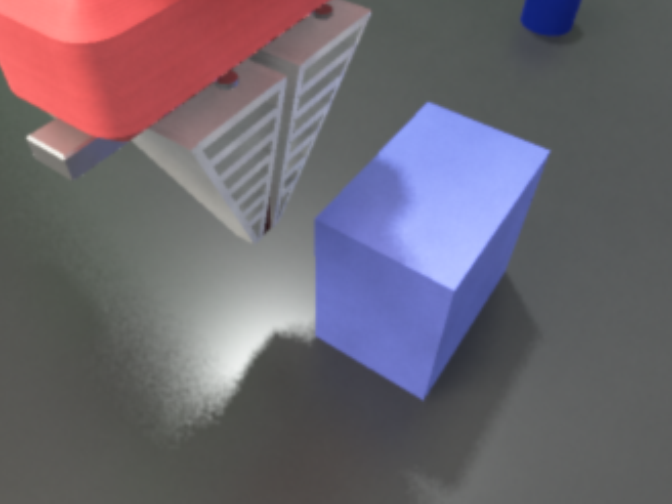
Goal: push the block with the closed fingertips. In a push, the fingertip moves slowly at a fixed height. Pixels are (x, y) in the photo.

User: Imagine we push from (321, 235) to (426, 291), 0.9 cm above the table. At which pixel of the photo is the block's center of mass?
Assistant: (425, 248)

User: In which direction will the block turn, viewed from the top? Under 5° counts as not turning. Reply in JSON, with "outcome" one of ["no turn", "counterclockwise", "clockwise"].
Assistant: {"outcome": "no turn"}
